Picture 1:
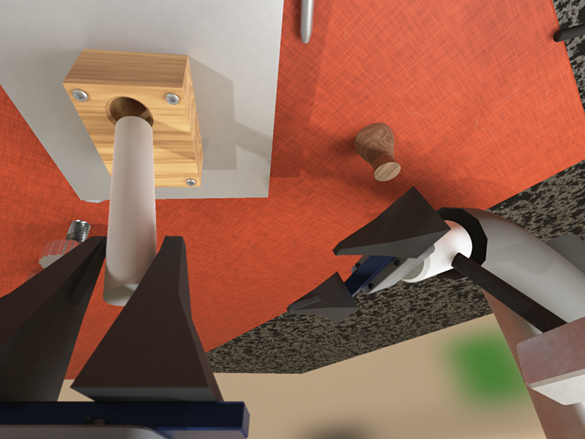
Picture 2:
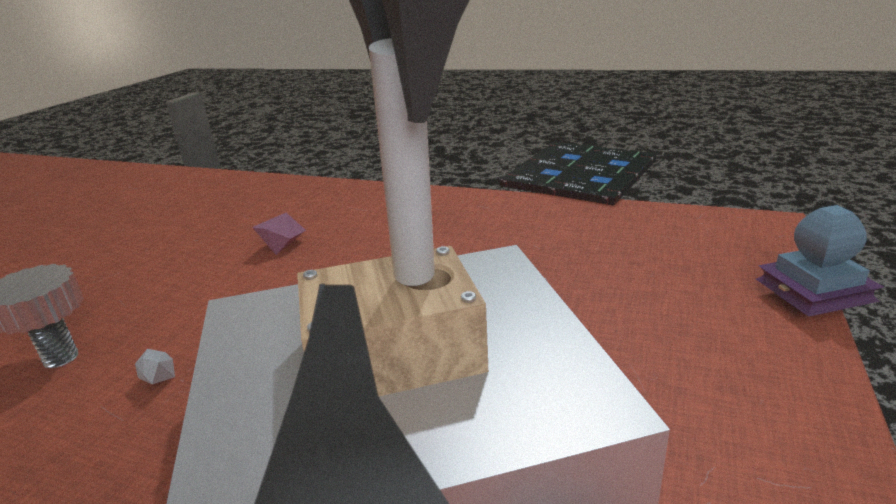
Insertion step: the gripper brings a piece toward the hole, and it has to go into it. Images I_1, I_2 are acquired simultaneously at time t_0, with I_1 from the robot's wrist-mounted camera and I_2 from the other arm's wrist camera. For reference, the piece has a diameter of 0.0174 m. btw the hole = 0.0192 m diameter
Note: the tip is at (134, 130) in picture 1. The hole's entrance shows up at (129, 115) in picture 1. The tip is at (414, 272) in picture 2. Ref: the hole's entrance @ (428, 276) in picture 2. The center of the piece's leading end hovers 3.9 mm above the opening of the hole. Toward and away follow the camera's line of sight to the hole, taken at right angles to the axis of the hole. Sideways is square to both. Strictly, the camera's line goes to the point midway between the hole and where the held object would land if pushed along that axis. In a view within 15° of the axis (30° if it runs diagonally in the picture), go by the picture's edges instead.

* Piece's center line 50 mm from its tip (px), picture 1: (133, 201)
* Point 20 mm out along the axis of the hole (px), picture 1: (121, 140)
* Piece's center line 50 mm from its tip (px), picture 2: (405, 166)
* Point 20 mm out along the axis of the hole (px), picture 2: (424, 234)
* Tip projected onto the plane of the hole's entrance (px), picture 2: (414, 280)
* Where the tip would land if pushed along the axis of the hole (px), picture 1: (135, 125)

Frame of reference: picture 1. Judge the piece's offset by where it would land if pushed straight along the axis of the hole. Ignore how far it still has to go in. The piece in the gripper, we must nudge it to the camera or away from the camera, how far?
To the camera, 4.8 mm.

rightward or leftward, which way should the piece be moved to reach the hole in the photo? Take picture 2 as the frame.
rightward

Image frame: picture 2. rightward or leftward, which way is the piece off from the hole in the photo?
leftward

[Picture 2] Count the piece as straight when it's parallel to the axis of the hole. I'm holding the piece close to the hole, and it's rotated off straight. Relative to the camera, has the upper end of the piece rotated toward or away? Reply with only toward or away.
toward

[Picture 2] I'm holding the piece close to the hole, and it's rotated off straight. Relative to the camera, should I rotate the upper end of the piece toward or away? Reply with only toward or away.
away
